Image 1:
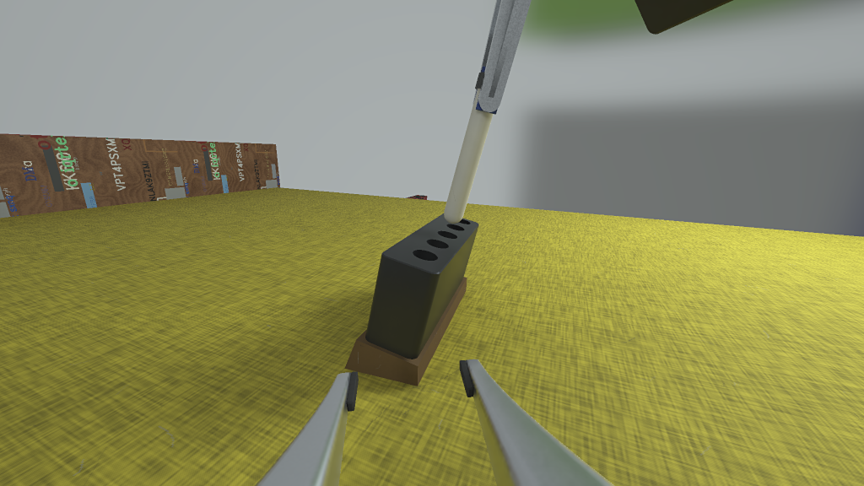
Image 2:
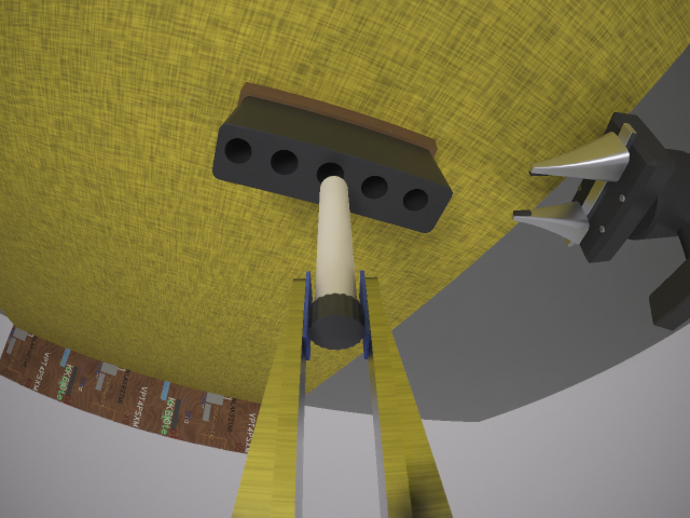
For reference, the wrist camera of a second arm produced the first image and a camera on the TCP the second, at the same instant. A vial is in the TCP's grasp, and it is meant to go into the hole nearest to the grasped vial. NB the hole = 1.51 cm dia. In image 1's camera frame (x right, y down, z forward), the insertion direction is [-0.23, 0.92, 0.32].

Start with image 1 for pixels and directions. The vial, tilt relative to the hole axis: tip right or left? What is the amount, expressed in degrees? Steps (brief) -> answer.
Tip at [451, 222]
50 mm back along its center line: [470, 153]
If it were straight, that would be at [469, 152]
The difference has a component of 1.2 px right
At about 1.49 px/mm, that's 1.2 / 1.49 = 0.8 mm
Its back end leans asin(0.8 / 50) = 1° that way, so its tip points left
=> Left, 1 deg

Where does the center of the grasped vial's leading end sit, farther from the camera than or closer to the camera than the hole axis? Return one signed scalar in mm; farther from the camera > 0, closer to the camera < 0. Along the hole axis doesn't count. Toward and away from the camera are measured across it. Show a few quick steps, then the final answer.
Image 1: tip at [451, 222], hole at [447, 234]
Image 2: tip at [333, 183], hole at [330, 174]
Let g be the gap along the axis, d the offset away from image 1's camera, and s the offset to the right in image 1
s ≈ 0.3 mm
In image 1 it looks 9.0 mm out along the axis: 0.96 g + 0.29 d = 9.0
In image 2 it looks 1.8 mm across the axis (right is positive): -0.99 d + 0.12 s = 1.8
Solving: g = 9.9 mm, d = -1.8 mm
=> -1.8
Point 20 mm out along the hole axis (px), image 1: [454, 208]
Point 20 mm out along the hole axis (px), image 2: [330, 193]
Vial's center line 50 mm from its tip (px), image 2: [334, 240]
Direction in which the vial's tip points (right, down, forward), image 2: [-0.03, -0.64, 0.77]
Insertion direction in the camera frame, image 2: [-0.03, -0.65, 0.76]
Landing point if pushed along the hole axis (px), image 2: [333, 174]
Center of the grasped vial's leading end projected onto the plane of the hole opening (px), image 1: [447, 235]
